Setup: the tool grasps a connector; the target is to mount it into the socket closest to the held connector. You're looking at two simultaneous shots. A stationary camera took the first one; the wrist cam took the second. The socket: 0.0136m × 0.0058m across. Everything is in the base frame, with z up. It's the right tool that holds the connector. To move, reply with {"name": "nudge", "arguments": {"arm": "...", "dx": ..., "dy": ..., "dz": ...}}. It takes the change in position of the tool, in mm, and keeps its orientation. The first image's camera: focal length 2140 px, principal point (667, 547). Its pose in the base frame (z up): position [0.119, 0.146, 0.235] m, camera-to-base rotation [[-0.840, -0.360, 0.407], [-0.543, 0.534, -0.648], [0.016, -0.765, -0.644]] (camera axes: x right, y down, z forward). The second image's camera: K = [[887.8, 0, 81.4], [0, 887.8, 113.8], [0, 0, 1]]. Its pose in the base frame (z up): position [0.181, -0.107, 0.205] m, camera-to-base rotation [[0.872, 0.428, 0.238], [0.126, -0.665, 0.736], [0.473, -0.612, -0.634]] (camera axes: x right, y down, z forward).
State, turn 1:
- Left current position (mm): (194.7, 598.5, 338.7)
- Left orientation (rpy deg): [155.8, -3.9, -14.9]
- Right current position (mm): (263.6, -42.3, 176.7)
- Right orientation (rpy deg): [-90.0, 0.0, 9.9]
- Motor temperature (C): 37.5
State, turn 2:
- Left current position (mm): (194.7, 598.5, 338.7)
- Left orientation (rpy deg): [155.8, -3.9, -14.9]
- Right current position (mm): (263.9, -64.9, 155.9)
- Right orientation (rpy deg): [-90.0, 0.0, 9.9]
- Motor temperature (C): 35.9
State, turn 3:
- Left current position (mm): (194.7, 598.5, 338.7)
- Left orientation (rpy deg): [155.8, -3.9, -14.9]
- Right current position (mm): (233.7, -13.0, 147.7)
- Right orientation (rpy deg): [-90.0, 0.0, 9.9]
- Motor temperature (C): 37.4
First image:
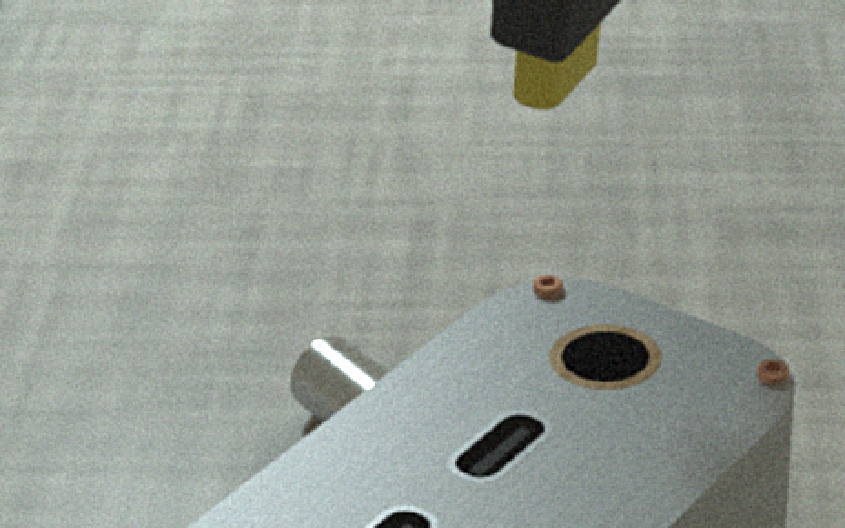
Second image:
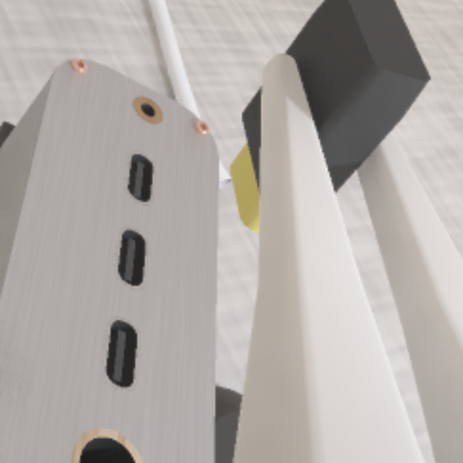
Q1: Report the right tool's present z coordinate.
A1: 147.7
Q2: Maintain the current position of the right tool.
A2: {"name": "nudge", "arguments": {"arm": "right", "dx": 0.0, "dy": 0.0, "dz": 0.0}}
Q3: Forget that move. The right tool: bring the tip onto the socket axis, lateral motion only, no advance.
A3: {"name": "nudge", "arguments": {"arm": "right", "dx": 7.4, "dy": 2.5, "dz": 0.0}}
